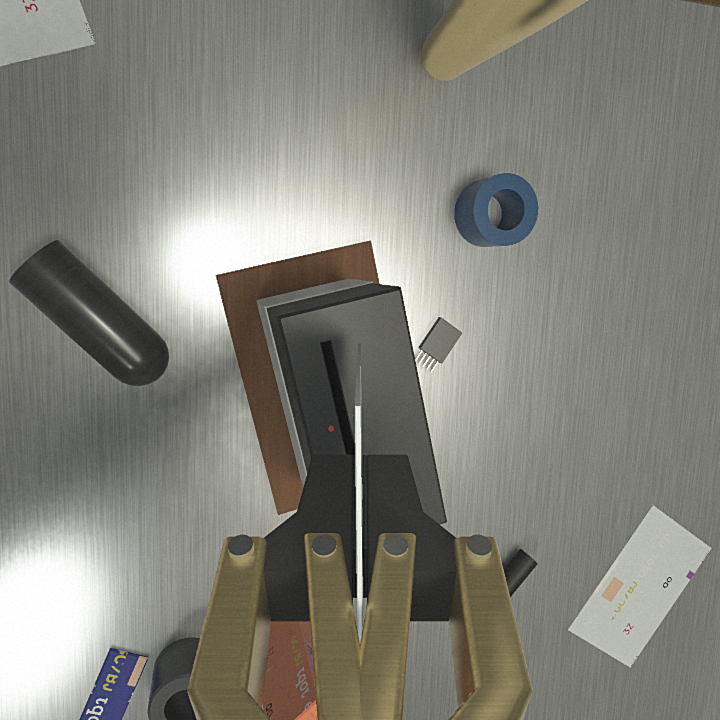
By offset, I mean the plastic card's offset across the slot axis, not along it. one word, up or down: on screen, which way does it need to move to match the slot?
down
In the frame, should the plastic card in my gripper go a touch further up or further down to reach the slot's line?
down
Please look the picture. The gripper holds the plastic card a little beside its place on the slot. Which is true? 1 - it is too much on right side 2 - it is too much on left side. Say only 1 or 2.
1
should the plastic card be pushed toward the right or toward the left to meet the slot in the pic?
toward the left
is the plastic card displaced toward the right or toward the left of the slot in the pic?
toward the right
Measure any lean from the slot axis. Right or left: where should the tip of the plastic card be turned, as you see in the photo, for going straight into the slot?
left
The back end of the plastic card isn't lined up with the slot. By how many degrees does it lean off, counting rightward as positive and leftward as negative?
-14°
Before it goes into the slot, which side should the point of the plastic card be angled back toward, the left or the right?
It should be angled back toward the left.
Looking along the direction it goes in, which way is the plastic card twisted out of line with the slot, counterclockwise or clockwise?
It's twisted 12° clockwise out of line.
